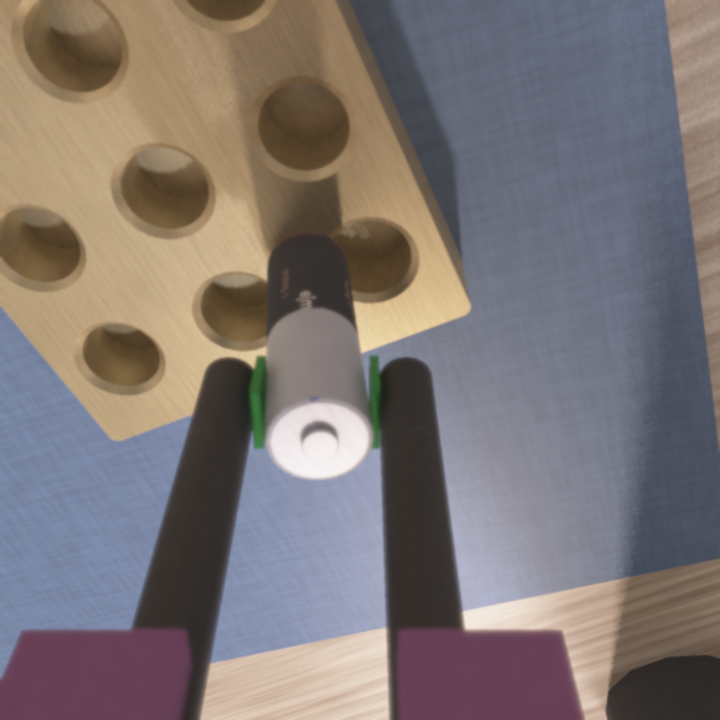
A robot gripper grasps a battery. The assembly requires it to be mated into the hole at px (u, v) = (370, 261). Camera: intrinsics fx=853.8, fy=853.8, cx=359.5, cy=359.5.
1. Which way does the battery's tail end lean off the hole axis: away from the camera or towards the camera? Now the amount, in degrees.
towards, 2°

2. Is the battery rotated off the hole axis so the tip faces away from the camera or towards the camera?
away

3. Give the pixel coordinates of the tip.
(307, 267)

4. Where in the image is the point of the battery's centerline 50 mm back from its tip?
(315, 380)

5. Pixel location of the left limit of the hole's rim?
(328, 259)

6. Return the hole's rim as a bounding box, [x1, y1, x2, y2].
[328, 223, 412, 297]

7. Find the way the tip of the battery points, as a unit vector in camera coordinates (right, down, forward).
[-0.08, -0.57, 0.82]

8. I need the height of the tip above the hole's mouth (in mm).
4.2 mm

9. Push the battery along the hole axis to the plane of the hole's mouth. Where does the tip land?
(308, 259)

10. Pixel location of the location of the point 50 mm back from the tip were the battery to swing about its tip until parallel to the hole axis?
(295, 385)

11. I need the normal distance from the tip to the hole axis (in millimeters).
16.3 mm
